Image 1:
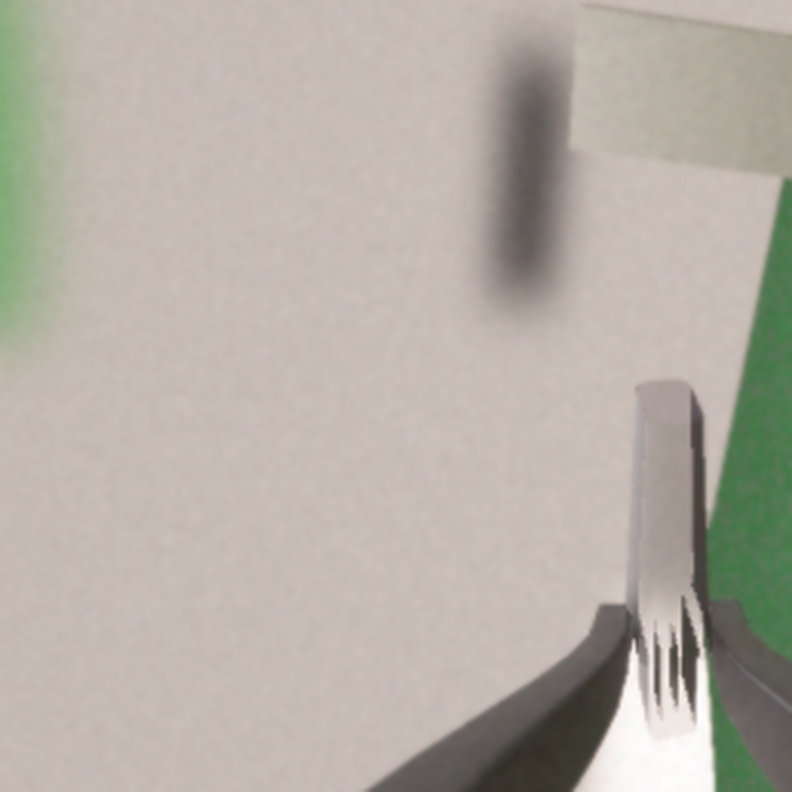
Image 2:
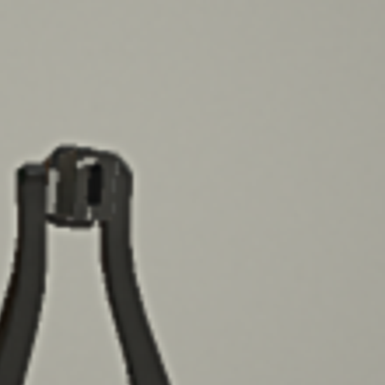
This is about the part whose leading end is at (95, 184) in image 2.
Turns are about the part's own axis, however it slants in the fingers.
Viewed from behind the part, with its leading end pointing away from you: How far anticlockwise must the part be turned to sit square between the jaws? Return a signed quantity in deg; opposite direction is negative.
-11
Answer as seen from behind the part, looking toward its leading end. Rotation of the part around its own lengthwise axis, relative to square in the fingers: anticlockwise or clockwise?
anticlockwise
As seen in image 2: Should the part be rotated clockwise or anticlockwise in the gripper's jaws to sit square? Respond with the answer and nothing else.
anticlockwise
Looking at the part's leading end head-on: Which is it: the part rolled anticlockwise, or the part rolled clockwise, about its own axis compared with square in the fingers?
clockwise
